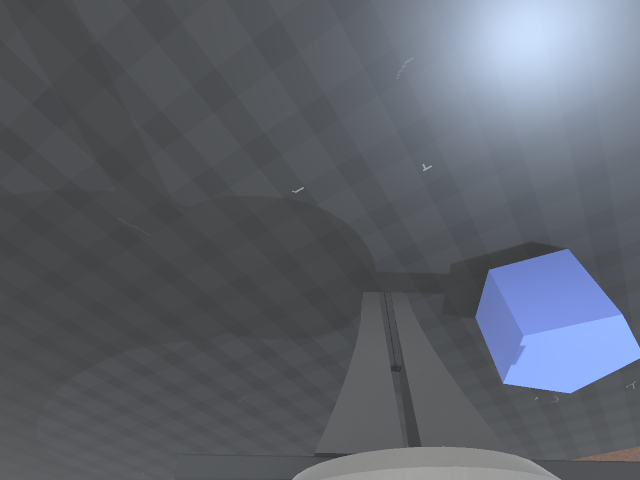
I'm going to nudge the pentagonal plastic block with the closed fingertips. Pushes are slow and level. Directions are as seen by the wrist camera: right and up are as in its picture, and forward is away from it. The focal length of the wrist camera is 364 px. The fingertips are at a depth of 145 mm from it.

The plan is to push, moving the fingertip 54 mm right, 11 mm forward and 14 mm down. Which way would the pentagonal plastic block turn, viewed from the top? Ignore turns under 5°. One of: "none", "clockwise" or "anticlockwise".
anticlockwise

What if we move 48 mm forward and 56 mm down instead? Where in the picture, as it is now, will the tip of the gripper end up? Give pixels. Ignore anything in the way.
(367, 387)

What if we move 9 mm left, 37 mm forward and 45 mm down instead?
(352, 374)
